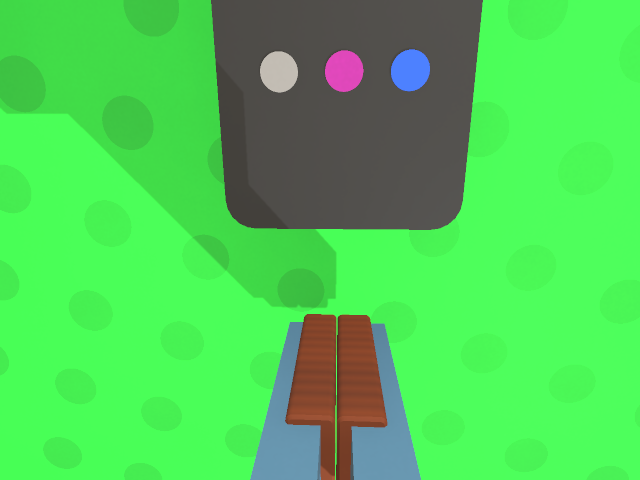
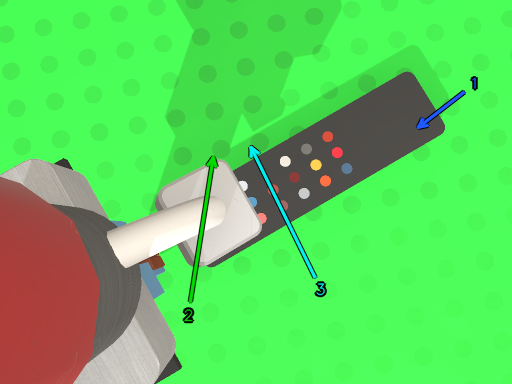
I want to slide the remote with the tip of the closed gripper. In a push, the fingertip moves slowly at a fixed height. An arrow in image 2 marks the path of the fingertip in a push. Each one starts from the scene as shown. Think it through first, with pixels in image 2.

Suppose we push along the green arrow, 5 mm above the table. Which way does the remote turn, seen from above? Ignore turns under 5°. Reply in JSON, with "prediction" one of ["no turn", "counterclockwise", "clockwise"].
Center of mass: [309, 169]
Path: [190, 301] to [213, 157]
Looking along the push, its line passes 65 mm left of the center of mass.
Pushing on the left turns it clockwise.
Answer: {"prediction": "clockwise"}

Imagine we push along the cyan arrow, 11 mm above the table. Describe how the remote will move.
Center of mass: [309, 169]
Path: [314, 276] to [251, 147]
Looking along the push, its line passes 28 mm left of the center of mass.
Pushing on the left turns it clockwise.
Answer: It slides, and turns clockwise by about 40° (seen from above).
